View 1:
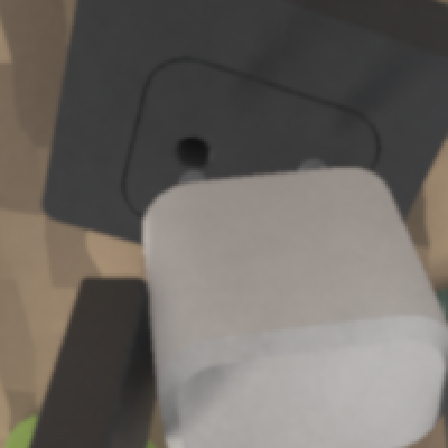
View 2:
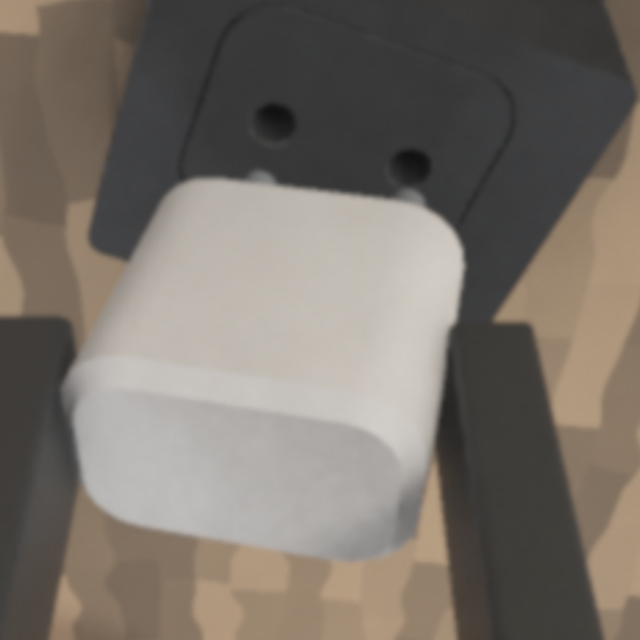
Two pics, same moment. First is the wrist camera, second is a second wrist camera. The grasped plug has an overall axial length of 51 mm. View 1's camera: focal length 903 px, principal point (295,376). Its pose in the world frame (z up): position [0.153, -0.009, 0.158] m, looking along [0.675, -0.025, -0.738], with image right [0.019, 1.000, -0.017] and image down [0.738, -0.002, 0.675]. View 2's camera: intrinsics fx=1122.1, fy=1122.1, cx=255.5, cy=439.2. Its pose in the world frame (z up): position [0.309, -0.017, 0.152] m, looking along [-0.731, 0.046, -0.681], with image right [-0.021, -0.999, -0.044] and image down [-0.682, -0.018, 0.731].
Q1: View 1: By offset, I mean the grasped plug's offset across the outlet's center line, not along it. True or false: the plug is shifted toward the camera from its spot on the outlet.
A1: True

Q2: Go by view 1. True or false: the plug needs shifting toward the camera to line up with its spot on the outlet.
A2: False

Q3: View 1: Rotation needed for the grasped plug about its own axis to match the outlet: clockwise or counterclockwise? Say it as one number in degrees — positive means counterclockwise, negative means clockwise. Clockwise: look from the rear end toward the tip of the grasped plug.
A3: -19.3

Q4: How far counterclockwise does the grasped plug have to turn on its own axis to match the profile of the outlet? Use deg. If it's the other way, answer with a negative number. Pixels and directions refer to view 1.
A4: -19.3

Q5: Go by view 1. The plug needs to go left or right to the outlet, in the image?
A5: Left

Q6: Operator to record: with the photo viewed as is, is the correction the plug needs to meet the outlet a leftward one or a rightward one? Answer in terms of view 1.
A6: Leftward

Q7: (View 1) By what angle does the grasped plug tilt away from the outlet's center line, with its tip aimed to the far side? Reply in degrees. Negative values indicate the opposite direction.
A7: -1.1

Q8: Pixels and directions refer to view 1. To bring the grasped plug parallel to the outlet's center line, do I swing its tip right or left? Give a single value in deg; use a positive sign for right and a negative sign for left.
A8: +11.2

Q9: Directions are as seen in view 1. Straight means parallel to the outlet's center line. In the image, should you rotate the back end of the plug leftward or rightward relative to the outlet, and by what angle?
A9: Leftward, 11.2°
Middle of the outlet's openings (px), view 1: (248,170)
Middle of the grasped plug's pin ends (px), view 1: (252,175)
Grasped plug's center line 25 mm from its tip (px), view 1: (277,272)
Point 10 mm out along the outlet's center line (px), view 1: (245,202)
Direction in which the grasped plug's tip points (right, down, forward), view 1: [-0.17, -0.70, 0.70]
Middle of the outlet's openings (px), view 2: (342,147)
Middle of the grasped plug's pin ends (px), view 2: (333,193)
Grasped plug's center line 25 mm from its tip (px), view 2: (292,311)
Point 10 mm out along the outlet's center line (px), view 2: (343,192)
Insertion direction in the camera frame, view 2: [0.04, -0.73, 0.68]
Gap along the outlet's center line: 6 mm
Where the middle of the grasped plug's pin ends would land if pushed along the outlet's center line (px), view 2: (333,165)
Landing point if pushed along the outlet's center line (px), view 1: (254,155)

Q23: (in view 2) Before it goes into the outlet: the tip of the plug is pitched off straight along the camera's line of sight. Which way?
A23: Away from the lens

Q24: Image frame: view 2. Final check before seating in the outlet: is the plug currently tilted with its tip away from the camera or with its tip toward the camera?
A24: It is tilted with its tip 3.2° away from the camera.
